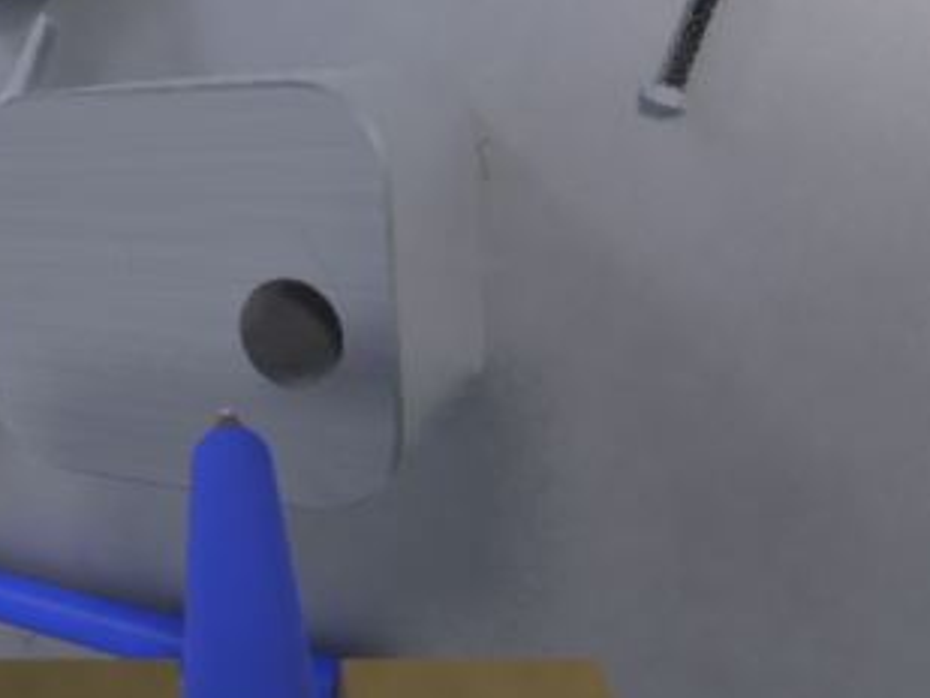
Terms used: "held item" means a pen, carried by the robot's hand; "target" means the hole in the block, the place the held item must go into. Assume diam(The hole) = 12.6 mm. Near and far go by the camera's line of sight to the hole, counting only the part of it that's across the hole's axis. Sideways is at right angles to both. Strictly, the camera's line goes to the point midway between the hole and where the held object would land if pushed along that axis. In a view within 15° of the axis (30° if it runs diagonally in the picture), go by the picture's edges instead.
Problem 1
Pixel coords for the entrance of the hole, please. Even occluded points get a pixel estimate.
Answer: (290, 334)
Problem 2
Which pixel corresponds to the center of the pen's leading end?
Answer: (227, 412)
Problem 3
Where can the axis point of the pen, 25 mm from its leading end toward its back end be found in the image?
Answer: (234, 499)
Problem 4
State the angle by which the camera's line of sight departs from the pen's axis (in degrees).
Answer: 17
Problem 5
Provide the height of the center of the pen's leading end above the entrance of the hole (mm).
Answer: 3.9
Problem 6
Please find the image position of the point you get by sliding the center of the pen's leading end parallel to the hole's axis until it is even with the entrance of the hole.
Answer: (243, 400)
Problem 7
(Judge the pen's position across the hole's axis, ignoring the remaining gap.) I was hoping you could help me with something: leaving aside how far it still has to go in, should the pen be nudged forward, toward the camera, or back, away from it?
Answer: forward
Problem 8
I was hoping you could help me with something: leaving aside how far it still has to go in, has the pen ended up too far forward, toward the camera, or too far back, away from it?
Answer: back
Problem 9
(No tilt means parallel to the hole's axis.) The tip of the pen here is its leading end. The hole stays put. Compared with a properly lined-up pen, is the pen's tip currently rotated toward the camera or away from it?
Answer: The tip is rotated 26° away from the camera.
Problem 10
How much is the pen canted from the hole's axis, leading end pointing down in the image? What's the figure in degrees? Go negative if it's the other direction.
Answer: -14
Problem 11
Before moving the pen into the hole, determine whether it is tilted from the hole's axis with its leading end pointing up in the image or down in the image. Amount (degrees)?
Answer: 14° up
